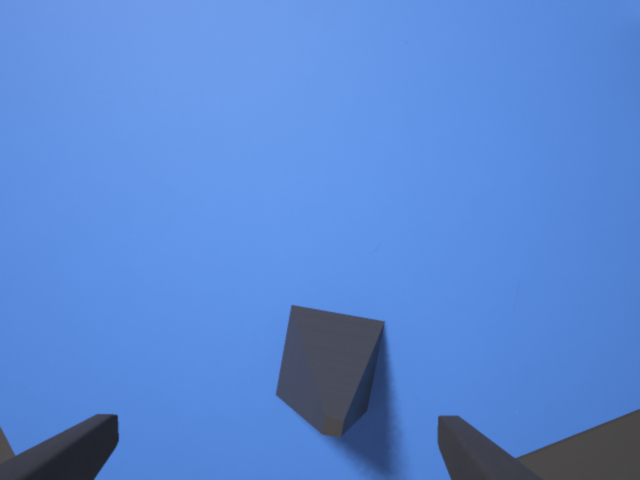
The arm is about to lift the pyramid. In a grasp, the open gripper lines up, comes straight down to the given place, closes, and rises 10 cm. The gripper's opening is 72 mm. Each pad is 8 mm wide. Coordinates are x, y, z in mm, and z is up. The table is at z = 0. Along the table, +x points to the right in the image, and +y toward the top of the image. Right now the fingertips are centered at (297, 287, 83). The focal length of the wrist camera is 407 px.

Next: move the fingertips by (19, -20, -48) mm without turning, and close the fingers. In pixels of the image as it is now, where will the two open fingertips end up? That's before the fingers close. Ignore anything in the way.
(245, 407) and (453, 408)

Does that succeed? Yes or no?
Yes

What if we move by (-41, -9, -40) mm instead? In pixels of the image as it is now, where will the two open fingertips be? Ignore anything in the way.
(57, 387) and (277, 388)

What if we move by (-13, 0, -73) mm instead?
(175, 330) and (353, 330)
